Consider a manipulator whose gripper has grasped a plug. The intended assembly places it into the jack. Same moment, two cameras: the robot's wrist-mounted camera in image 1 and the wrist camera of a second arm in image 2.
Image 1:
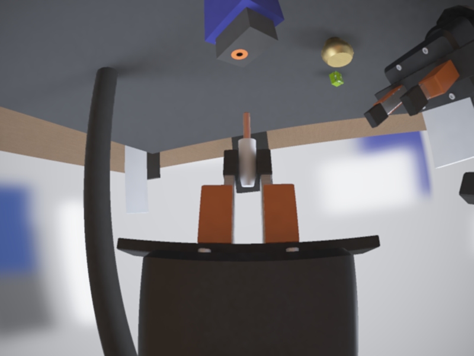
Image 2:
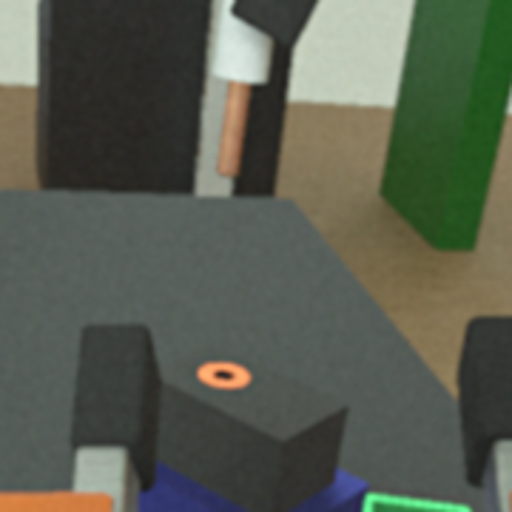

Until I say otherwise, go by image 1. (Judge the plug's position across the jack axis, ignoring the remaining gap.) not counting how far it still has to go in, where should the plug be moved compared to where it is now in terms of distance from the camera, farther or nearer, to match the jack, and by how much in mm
nearer, 4.1 mm
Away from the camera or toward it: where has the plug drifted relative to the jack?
Away from it
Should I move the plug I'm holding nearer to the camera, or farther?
I should move it nearer.
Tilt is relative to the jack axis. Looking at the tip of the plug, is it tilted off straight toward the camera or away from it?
Away
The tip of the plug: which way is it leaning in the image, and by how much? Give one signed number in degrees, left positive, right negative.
-5°
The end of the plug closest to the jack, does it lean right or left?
It leans right.
